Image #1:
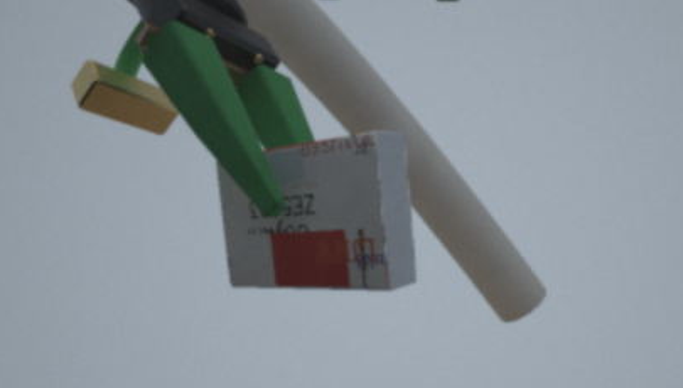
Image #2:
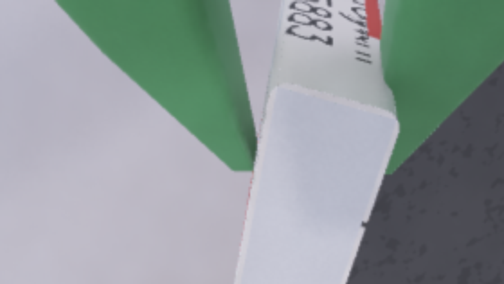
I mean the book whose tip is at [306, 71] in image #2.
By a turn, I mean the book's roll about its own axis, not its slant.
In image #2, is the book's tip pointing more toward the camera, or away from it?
Away

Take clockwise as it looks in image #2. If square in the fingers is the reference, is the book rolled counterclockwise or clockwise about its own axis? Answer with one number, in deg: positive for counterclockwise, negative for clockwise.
-14
